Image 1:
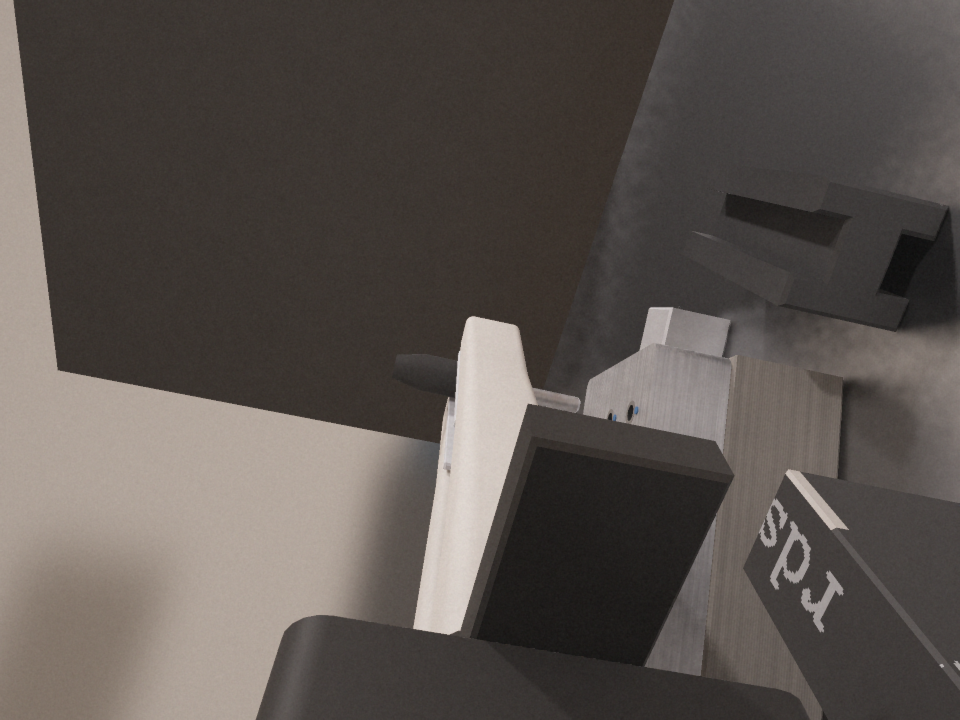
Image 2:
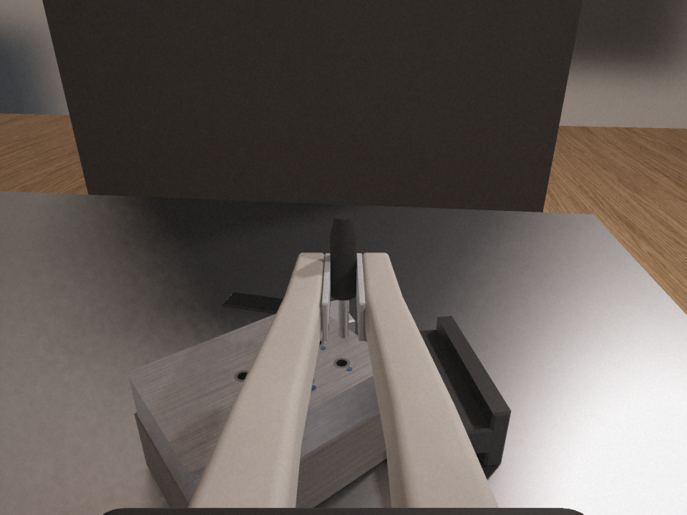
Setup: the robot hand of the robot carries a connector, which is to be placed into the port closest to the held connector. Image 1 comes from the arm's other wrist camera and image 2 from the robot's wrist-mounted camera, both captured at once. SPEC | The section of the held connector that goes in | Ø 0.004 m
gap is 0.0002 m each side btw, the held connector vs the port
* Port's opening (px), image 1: [630, 412]
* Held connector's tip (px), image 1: [578, 405]
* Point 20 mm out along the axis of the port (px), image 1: [556, 397]
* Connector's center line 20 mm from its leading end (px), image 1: [501, 389]
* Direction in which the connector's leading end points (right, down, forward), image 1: [0.97, 0.21, 0.07]
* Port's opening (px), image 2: [341, 363]
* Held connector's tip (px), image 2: [343, 336]
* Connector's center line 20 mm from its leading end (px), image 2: [343, 289]
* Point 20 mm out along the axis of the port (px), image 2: [341, 319]
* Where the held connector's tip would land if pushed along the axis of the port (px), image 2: [343, 368]
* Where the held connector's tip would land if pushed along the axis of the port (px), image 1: [633, 416]

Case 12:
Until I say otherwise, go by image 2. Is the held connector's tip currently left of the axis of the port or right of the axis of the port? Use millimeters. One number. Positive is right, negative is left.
1

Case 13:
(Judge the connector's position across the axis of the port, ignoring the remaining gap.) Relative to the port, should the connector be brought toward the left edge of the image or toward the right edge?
It should be brought toward the left edge.

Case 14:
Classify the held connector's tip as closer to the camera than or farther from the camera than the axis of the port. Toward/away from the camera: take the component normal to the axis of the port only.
Closer

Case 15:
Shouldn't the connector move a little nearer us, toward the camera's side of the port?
No
